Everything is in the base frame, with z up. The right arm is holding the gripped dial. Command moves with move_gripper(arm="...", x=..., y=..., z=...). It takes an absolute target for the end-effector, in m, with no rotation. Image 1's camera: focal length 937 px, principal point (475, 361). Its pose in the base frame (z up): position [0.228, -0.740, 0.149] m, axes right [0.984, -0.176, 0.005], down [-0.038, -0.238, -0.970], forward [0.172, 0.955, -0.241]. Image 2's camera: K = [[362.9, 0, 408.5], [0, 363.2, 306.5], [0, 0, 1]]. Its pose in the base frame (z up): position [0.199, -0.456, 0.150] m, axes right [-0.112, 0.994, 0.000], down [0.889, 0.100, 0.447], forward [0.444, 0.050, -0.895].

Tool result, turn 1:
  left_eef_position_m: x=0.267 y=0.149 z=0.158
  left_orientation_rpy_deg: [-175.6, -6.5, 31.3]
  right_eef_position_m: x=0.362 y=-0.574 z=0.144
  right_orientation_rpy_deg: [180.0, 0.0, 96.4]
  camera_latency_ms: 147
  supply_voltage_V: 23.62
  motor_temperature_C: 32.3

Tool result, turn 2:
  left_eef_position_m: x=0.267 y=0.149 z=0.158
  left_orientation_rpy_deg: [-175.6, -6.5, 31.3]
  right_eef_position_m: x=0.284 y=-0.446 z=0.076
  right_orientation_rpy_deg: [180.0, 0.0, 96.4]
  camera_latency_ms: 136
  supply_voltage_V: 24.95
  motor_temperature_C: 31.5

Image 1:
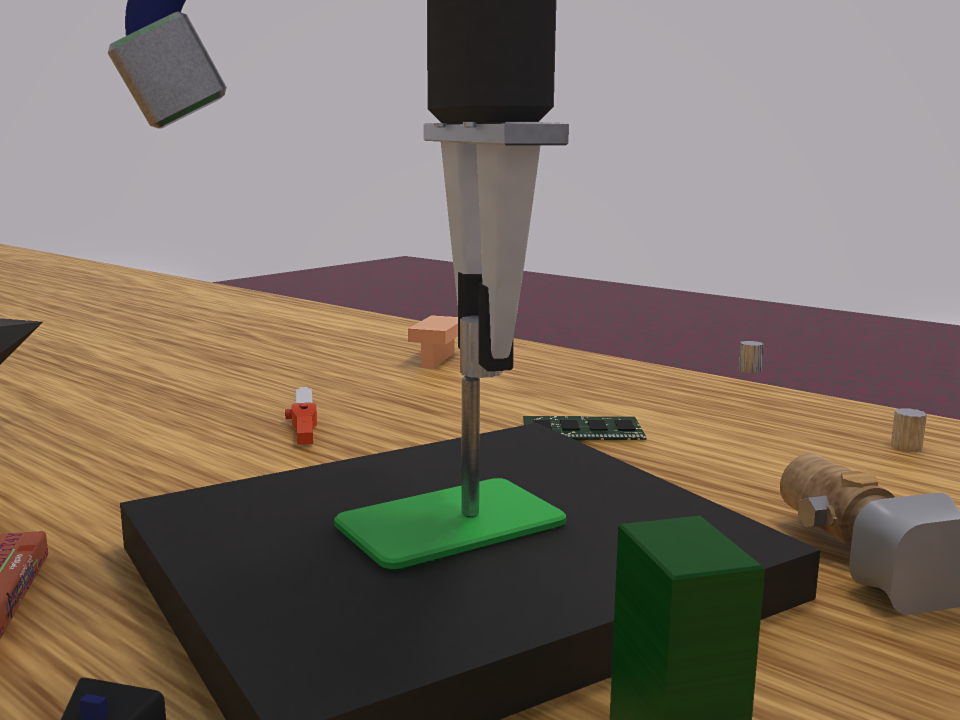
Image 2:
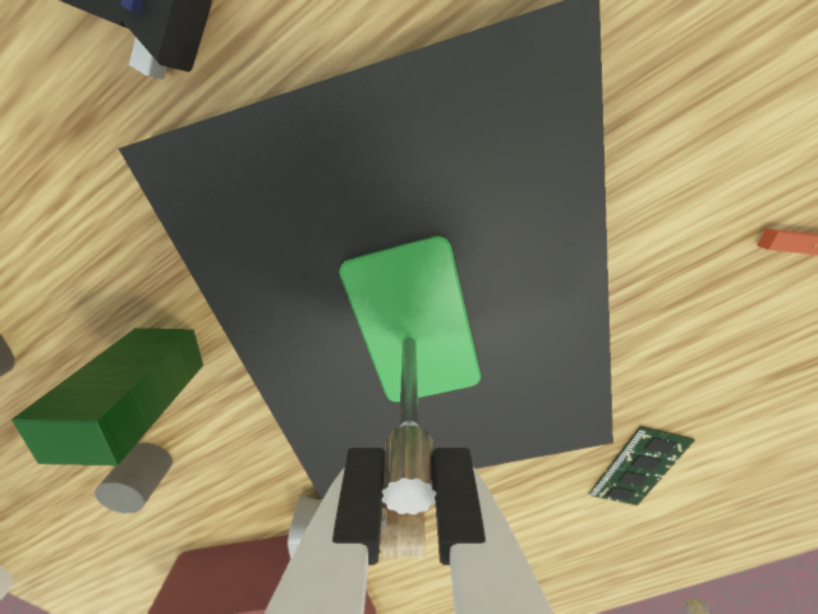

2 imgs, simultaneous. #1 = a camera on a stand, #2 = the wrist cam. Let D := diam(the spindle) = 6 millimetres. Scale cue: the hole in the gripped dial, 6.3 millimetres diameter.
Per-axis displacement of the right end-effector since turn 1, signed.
x=-0.078 y=0.128 z=-0.068
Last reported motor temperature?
31.5 C
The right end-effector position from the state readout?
x=0.284 y=-0.446 z=0.076
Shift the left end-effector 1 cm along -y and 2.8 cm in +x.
move_gripper(arm="left", x=0.295, y=0.139, z=0.158)
